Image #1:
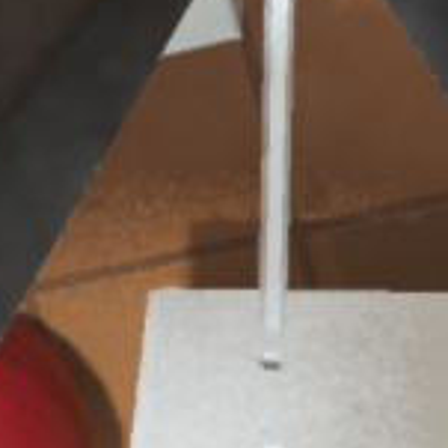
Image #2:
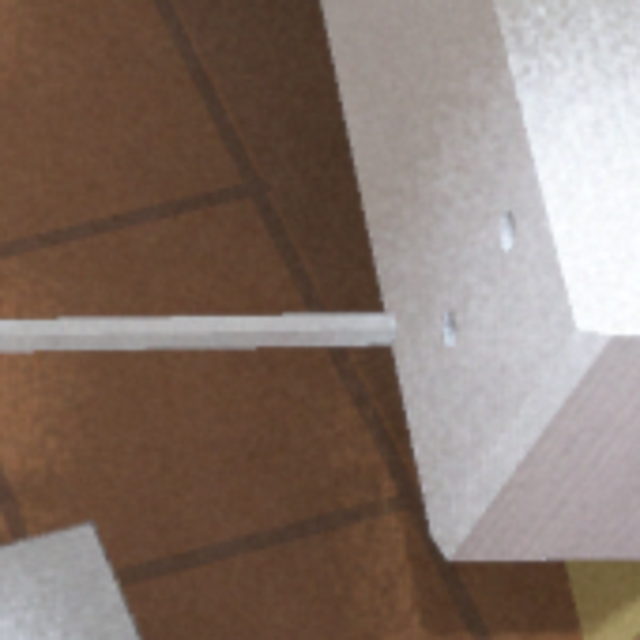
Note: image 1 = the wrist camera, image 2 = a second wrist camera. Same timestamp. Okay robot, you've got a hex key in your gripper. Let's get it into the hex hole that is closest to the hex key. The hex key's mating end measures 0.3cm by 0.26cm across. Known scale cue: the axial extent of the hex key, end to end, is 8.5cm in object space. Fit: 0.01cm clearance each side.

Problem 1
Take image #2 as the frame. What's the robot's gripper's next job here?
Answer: It's lined up and straight, so push it straight in.
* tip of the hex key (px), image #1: (272, 324)
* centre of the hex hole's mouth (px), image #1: (271, 361)
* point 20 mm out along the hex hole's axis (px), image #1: (275, 200)
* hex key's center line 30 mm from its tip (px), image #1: (277, 74)
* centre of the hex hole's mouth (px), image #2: (449, 328)
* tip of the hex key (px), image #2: (392, 329)
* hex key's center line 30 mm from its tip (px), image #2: (31, 335)
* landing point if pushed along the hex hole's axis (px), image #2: (449, 328)
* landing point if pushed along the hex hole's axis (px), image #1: (271, 361)
